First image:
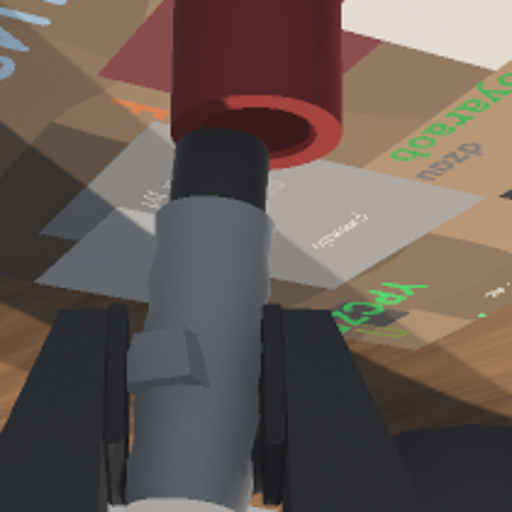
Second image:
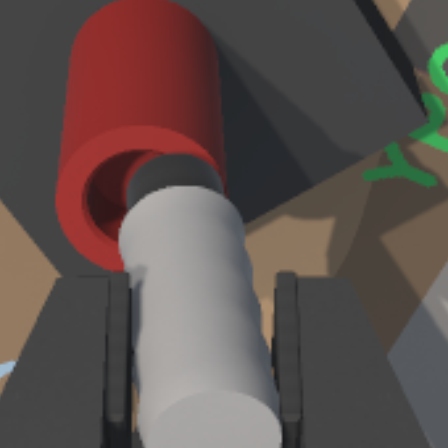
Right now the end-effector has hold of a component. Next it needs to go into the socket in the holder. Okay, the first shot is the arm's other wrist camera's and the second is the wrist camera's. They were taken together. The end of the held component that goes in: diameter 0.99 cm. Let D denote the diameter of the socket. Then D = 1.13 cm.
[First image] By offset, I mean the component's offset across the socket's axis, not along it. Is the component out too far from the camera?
Yes
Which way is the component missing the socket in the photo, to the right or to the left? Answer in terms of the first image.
It's missing it to the left.
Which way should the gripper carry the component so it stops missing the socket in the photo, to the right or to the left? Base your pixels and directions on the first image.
It should carry it to the right.
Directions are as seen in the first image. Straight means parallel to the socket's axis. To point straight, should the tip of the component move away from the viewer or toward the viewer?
toward
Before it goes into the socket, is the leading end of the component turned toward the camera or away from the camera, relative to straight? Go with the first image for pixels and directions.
away
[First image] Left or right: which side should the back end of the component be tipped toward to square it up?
Right
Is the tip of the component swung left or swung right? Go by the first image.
It's swung right.
